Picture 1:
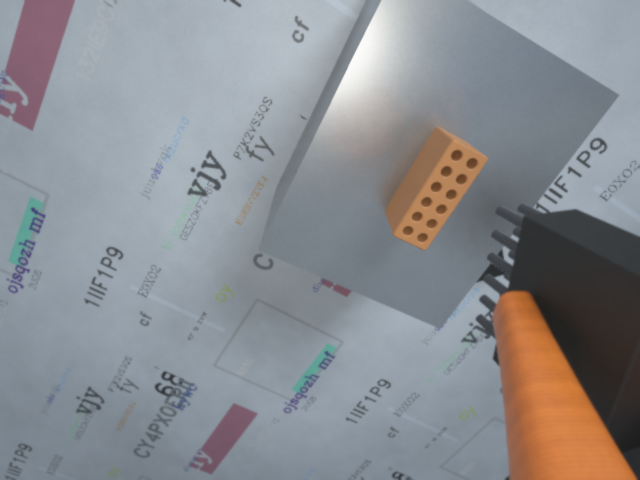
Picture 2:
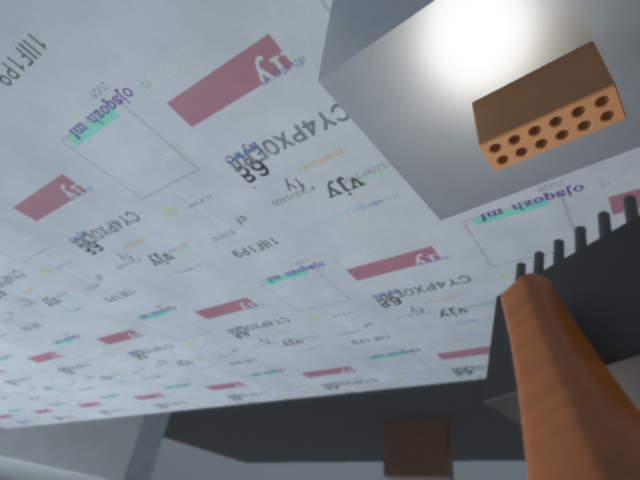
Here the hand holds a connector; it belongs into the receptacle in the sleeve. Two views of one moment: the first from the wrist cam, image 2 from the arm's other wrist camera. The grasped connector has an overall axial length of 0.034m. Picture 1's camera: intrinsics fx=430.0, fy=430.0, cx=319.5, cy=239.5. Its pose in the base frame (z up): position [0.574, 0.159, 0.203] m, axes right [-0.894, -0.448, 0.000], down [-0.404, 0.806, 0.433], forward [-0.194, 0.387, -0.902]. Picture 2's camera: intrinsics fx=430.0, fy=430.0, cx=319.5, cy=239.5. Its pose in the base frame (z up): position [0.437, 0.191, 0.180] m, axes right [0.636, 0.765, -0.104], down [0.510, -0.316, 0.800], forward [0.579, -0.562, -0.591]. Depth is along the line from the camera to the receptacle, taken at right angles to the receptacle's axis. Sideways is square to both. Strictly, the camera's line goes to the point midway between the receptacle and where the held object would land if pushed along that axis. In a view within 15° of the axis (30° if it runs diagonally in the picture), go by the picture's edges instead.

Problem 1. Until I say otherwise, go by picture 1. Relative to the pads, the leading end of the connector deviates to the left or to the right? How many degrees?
left, 16 degrees

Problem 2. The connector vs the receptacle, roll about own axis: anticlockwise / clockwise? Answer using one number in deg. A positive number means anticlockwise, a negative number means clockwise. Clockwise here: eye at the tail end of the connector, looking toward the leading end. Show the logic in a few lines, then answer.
Across its leading end, its midline runs from (489, 316) to (510, 209)
Matched to the receptacle, that would run from (467, 315) to (533, 212)
So it's rolled about 27° anticlockwise
=> 27

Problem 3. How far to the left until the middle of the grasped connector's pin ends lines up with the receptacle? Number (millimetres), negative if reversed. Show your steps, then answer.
Leading end at (499, 265), receptacle at (438, 198)
Gap along the axis ≈ 37.1 mm
Pushed straight in, it lands at (450, 203)
Its miss has a component of 12.5 px to the right
Scale that way ≈ 3.48 px/mm
Offset = 12.5 / 3.48 = 3.6 mm
=> 3.6

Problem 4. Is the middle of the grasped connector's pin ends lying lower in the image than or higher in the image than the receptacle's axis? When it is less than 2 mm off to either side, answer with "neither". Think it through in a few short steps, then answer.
Leading end at (499, 265), receptacle at (438, 198)
Gap along the axis ≈ 37.1 mm
Pushed straight in, it lands at (450, 203)
Its miss has a component of 4.2 px toward the bottom of the picture
Scale that way ≈ 3.3 px/mm
Offset = 4.2 / 3.3 = 1.3 mm
=> neither

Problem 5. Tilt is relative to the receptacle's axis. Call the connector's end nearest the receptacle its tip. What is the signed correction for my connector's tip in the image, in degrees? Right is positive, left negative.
16°

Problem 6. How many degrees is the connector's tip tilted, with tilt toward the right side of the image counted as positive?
-16°
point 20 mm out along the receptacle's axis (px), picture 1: (459, 227)
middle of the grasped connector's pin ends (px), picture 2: (579, 242)
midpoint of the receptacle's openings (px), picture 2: (549, 133)
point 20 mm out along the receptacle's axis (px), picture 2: (567, 190)
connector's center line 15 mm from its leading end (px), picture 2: (581, 300)
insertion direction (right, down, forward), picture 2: [0.10, -0.80, 0.59]
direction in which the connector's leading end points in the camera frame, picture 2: [0.36, -0.68, 0.64]
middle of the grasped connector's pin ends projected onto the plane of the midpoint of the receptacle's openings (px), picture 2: (542, 124)
